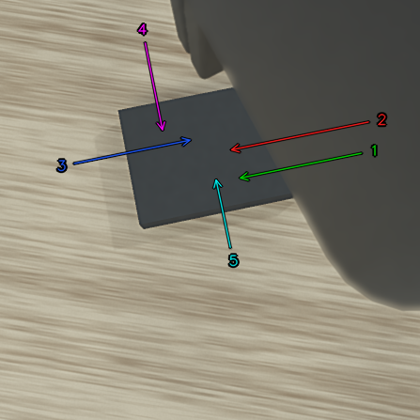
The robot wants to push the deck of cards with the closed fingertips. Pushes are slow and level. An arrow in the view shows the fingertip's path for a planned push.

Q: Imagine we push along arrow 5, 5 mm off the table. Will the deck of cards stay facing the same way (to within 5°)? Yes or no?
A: Yes
